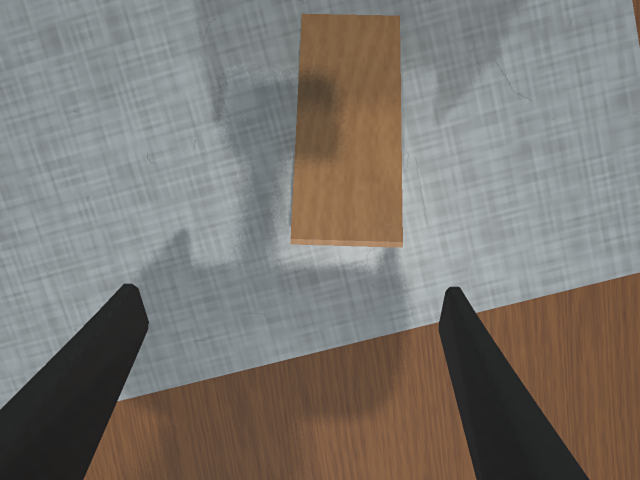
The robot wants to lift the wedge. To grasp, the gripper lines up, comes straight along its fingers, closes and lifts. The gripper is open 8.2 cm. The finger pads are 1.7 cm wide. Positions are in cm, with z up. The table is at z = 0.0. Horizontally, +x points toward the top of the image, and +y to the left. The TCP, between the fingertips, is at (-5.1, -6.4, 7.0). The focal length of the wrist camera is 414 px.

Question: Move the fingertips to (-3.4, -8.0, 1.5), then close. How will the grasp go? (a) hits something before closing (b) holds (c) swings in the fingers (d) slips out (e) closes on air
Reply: b

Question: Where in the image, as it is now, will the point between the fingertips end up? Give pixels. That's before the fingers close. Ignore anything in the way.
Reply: (344, 224)

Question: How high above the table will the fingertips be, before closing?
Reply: 1.5 cm

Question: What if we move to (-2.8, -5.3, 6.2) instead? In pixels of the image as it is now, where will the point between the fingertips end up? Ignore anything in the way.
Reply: (255, 220)

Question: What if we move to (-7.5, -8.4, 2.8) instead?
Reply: (354, 333)

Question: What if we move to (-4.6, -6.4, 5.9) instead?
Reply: (295, 279)

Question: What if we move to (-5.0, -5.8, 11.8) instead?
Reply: (228, 383)
